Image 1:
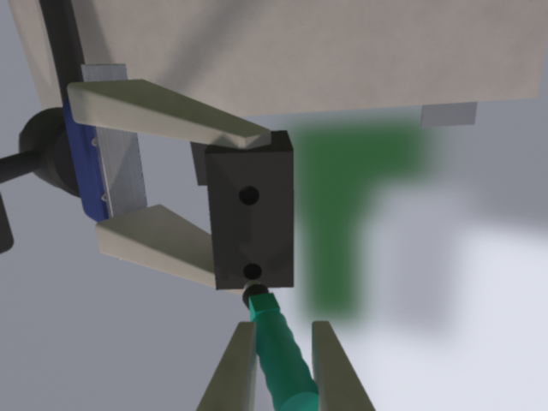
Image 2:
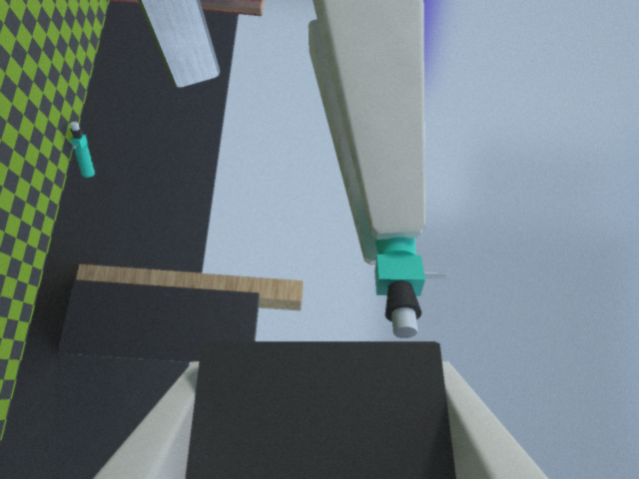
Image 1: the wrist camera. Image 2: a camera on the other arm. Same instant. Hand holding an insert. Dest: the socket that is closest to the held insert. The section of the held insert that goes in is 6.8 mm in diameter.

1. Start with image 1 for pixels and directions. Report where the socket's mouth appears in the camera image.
[252, 271]
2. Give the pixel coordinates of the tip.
[252, 287]
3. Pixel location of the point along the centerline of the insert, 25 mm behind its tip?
[268, 327]
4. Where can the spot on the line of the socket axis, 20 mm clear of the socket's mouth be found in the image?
[251, 300]
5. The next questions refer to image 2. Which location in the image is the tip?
[405, 332]
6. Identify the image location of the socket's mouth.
[395, 355]
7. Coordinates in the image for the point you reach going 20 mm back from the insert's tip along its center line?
[398, 275]
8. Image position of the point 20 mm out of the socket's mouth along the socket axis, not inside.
[390, 287]
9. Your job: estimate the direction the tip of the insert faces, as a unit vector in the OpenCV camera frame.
[-0.02, 0.76, -0.65]
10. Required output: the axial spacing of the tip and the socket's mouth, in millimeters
6.4
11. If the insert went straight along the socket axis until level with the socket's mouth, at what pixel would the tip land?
[407, 355]
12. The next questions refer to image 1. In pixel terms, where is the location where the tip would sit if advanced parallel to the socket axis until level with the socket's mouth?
[252, 278]
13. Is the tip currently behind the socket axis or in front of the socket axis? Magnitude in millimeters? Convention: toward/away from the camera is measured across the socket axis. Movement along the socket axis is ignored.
3.3 mm behind
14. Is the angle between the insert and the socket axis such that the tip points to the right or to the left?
left
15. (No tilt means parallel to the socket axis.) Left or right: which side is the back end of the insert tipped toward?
Right
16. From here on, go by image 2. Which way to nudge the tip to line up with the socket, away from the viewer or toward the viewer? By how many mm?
0.6 mm toward
